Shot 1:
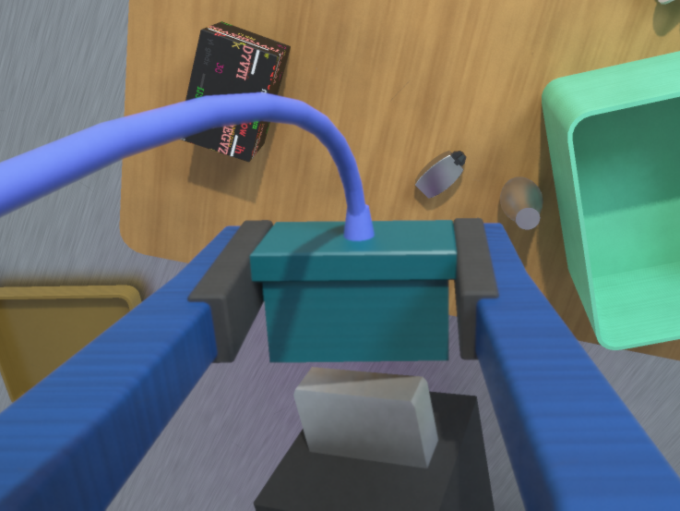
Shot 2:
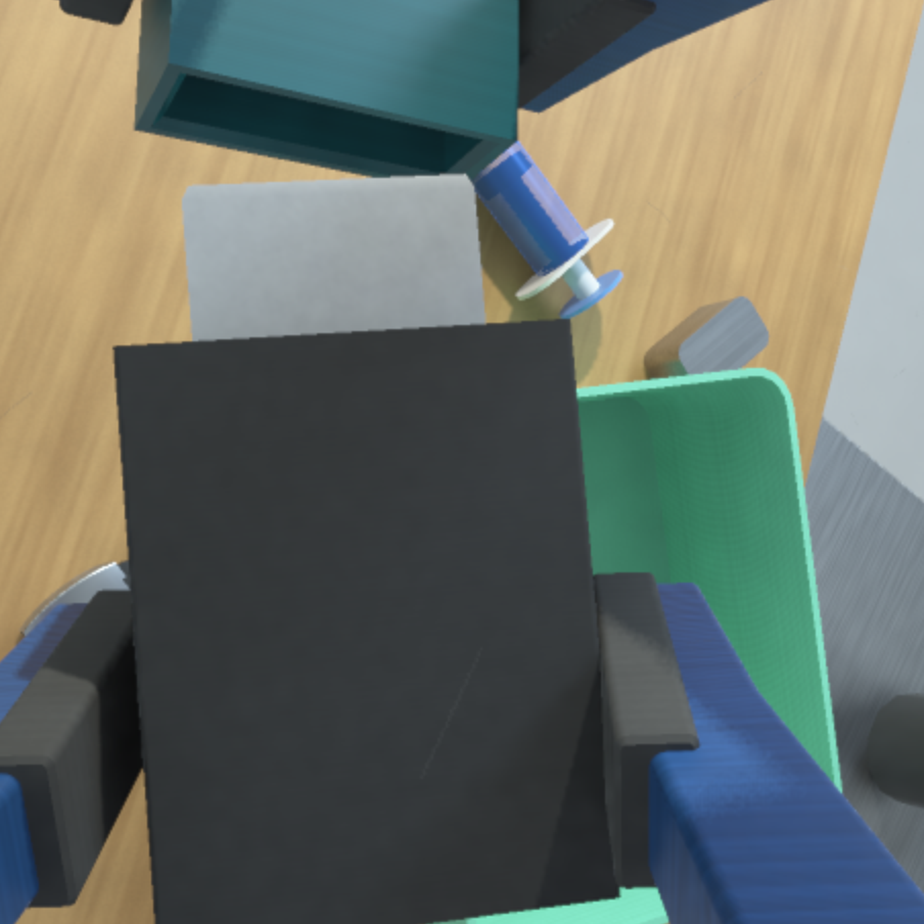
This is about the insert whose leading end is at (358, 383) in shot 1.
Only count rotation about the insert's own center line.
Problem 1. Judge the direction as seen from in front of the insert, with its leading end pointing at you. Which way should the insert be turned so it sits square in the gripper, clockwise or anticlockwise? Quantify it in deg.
Clockwise, 9.5 degrees
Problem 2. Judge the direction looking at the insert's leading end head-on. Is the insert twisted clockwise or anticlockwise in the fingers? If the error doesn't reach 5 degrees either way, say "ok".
Anticlockwise
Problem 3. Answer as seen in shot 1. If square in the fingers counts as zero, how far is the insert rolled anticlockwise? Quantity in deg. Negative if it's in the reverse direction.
9.5
